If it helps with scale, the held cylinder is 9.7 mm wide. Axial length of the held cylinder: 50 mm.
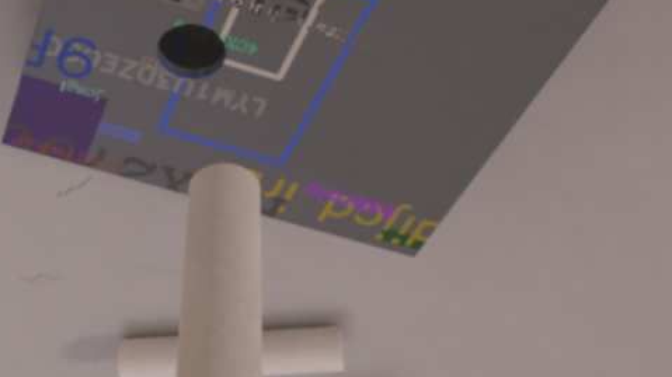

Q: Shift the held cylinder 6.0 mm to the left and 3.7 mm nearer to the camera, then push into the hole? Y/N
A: Yes. It's already straight, so go ahead.

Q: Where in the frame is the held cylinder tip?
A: (224, 189)

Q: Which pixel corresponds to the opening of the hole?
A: (191, 52)

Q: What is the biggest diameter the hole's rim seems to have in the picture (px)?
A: 69 px

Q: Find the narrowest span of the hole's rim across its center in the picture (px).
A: 54 px

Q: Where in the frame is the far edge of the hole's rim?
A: (190, 78)

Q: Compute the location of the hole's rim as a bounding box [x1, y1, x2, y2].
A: [156, 23, 226, 78]

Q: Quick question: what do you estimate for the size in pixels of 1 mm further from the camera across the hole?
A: 5.2

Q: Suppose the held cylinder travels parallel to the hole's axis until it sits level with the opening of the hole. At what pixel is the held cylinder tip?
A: (228, 73)

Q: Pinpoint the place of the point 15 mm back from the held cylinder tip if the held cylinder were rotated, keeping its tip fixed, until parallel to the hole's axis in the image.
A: (221, 276)

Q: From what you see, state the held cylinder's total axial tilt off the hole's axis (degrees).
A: 0.7°
